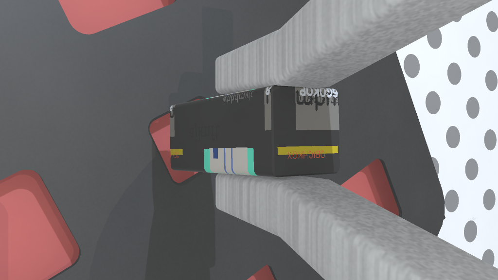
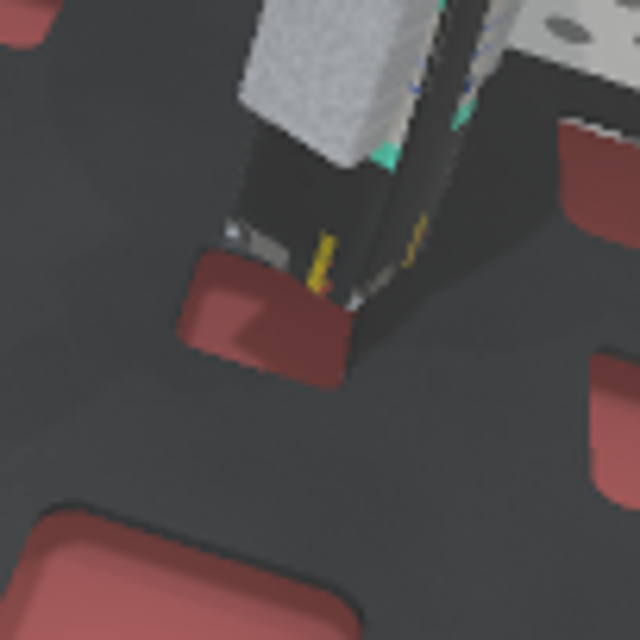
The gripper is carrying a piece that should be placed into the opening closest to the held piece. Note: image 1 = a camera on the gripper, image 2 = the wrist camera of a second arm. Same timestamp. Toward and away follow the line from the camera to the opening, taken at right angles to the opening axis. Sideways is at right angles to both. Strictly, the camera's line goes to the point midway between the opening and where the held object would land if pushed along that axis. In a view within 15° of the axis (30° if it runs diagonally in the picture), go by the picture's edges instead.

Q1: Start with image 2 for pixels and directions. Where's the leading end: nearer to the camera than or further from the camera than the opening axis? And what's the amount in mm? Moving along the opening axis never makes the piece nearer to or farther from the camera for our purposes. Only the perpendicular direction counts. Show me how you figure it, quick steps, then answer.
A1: Image 2: leading end at (326, 242), opening at (271, 309)
Image 1: leading end at (198, 137), opening at (190, 140)
Let g be the gap along the axis, d the offset away from image 2's camera, and s the offset to the right in image 2
s ≈ 3.6 mm
In image 2 it looks 9.9 mm out along the axis: 0.79 g + 0.62 d - 0.01 s = 9.9
In image 1 it looks -0.8 mm across the axis (down is positive): 0.93 d + 0.37 s = -0.8
Solving: g = 14.4 mm, d = -2.3 mm
Final answer: nearer, 2.3 mm

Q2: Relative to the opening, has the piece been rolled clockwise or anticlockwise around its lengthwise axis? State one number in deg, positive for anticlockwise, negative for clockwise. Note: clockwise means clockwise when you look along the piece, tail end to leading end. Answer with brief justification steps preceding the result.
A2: Across its leading end, its midline runs from (264, 205) to (389, 281)
Matched to the opening, that would run from (252, 222) to (399, 263)
So it's rolled about 26° clockwise
Final answer: -26

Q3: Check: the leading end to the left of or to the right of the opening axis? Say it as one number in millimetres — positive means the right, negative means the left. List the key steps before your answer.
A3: Leading end at (326, 242), opening at (271, 309)
Gap along the axis ≈ 14.4 mm
Pushed straight in, it lands at (294, 329)
Its miss has a component of 27.8 px to the right
Scale that way ≈ 7.69 px/mm
Offset = 27.8 / 7.69 = 3.6 mm
Final answer: 3.6
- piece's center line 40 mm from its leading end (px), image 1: (281, 132)
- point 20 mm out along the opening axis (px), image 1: (220, 139)
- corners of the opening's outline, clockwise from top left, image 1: (147, 124), (204, 95), (230, 154), (177, 186)
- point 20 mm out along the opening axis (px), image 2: (314, 186)
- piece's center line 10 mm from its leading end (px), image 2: (346, 176)
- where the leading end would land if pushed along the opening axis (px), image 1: (178, 137)

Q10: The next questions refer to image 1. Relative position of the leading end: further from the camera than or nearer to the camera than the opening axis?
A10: nearer
